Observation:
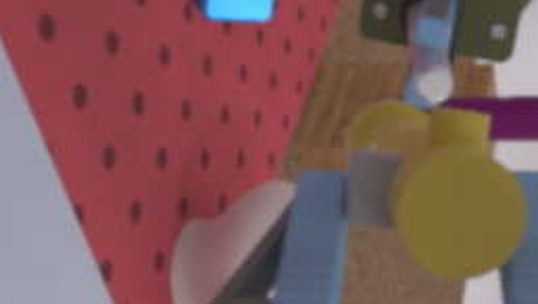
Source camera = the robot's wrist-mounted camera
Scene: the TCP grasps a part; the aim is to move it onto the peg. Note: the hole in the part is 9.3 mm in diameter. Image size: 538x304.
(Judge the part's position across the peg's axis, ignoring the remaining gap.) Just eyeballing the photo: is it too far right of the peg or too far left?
It's too far left.

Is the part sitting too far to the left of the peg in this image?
Yes

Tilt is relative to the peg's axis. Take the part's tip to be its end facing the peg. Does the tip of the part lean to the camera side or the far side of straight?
It leans to the far side, by 16°.

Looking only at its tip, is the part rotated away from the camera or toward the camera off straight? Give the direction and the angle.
Away from the camera, 16°

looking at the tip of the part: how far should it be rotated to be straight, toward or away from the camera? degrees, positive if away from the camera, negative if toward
-16°

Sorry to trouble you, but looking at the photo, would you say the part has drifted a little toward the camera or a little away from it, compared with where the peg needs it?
away

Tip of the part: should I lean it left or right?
Right.

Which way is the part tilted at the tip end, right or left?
Left

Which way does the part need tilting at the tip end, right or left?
Right
